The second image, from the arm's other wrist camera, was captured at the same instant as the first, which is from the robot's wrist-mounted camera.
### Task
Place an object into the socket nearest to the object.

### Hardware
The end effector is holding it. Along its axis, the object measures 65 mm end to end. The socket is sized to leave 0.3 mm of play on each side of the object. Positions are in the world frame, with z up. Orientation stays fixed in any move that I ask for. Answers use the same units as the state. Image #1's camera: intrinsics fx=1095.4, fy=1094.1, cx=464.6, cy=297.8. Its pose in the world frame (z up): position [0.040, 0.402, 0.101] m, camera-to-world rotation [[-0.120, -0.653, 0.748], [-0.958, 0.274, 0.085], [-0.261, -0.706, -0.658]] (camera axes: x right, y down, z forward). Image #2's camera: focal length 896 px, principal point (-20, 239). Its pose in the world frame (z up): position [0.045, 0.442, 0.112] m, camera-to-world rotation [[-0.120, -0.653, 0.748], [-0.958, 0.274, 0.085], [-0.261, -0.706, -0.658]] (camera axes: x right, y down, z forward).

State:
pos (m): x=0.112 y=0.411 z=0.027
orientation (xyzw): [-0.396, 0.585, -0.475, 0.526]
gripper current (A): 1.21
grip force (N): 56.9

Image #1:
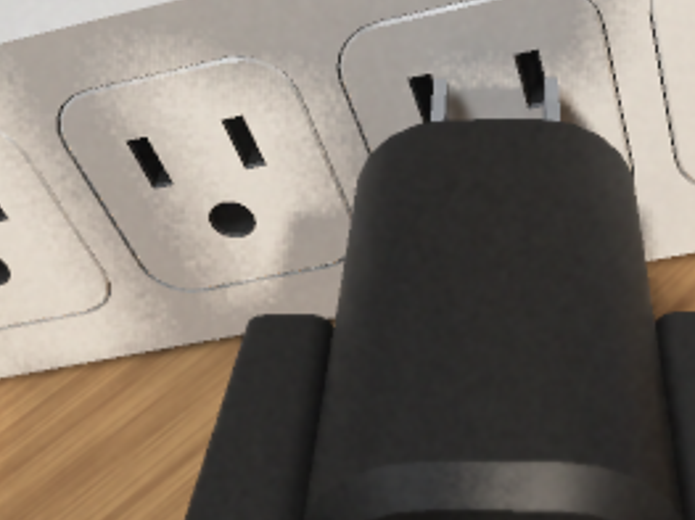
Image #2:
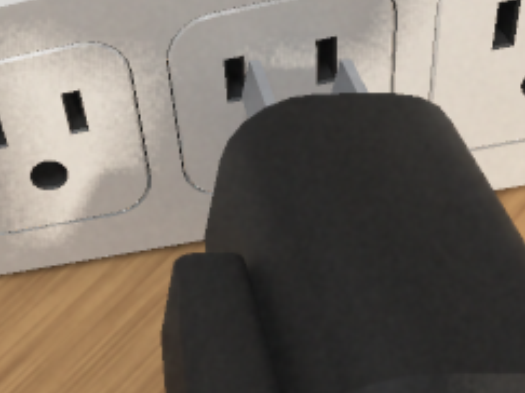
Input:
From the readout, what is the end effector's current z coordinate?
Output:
0.027
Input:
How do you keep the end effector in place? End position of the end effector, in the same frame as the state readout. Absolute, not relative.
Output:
x=0.112 y=0.411 z=0.027
